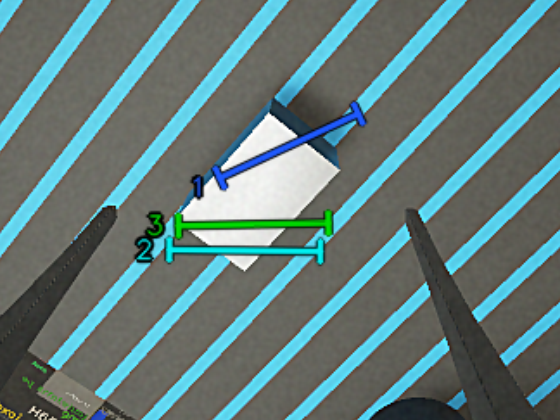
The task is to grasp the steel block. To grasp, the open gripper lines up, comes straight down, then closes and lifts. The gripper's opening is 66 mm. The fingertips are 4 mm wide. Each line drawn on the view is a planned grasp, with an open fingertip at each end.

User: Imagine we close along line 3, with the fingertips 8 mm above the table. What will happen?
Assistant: It slips out as the fingers close.
